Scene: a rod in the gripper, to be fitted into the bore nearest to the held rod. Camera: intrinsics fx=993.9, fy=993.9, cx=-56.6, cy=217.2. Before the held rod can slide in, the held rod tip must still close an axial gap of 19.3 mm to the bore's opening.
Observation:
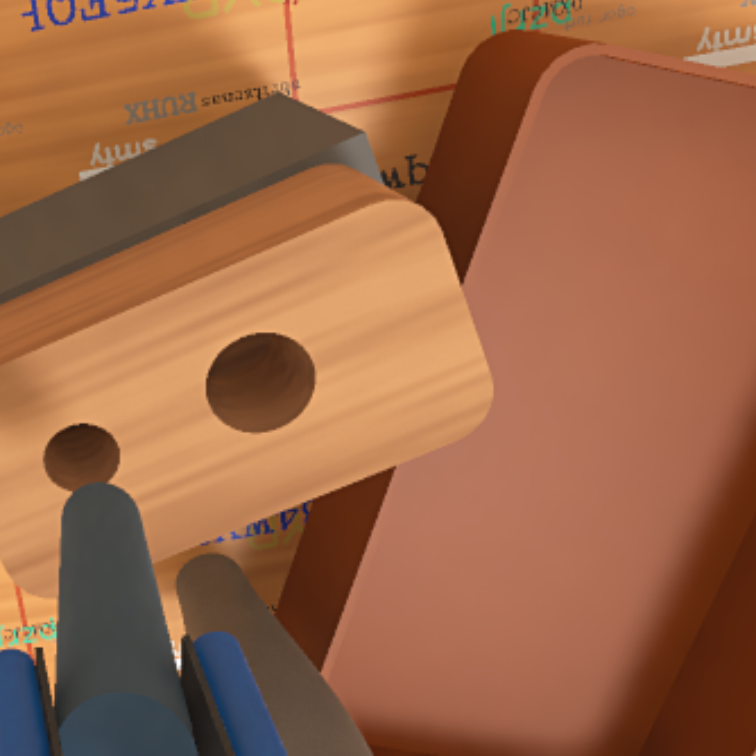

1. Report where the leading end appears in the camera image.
(101, 521)

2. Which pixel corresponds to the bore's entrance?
(81, 458)

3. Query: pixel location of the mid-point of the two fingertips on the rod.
(111, 701)

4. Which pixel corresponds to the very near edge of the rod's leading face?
(90, 483)

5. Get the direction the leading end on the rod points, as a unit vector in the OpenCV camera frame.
[0.13, 0.02, 0.99]

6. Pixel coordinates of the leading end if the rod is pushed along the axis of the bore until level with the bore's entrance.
(84, 463)

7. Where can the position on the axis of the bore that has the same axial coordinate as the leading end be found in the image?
(98, 516)

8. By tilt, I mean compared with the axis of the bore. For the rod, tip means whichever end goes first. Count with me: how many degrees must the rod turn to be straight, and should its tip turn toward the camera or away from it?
19 degrees, toward the camera.

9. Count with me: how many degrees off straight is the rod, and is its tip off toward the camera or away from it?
19 degrees, away from the camera.

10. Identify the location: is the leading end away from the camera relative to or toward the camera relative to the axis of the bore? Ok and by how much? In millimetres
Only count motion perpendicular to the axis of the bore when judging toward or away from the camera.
1.2 mm away

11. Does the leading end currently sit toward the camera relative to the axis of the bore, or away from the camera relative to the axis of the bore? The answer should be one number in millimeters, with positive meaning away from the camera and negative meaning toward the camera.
1.2

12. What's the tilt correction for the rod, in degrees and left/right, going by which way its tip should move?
3° left

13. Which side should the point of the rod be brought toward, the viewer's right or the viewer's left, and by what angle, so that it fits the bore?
The viewer's left, 3°
